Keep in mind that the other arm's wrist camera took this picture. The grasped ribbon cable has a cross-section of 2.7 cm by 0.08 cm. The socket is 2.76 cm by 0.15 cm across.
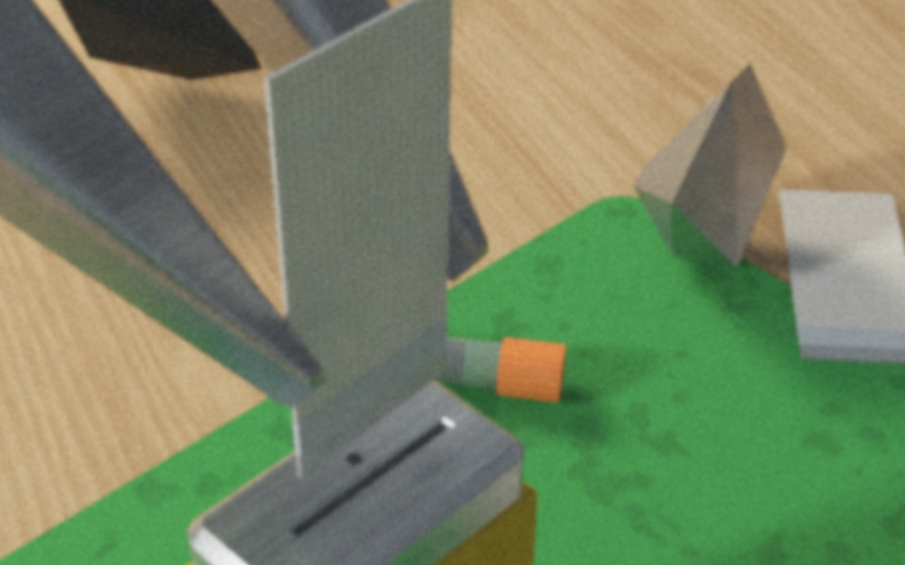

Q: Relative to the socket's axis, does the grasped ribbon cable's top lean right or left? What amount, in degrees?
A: Right, 1°
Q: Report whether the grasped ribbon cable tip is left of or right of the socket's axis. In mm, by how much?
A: Right, 0.6 mm
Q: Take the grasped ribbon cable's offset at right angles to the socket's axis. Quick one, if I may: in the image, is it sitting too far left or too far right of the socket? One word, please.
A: right
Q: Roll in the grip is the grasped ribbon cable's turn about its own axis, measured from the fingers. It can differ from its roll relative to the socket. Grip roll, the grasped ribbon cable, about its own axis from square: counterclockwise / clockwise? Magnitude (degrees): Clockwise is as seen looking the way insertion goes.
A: Clockwise, 3°
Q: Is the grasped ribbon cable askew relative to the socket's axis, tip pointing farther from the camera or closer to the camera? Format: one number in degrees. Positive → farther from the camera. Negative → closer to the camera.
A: 0
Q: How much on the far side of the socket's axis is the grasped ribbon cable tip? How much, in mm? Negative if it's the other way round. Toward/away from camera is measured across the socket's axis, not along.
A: 3.3
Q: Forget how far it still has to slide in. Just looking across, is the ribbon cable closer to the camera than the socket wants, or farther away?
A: farther away
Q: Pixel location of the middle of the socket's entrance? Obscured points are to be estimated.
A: [373, 475]
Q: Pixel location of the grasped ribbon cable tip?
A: [374, 421]
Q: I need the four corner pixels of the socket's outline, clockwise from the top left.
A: [290, 528], [443, 419], [450, 424], [298, 535]
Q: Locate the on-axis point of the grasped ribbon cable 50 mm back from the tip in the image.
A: [365, 101]
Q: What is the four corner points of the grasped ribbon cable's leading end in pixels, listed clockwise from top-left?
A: [299, 473], [440, 368], [445, 371], [303, 477]
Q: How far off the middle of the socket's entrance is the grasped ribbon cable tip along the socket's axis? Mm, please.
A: 6.9 mm
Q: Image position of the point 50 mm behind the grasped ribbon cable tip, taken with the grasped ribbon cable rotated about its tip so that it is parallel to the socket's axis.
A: [356, 100]
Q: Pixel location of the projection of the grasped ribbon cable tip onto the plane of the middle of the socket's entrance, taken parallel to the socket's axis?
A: [376, 456]
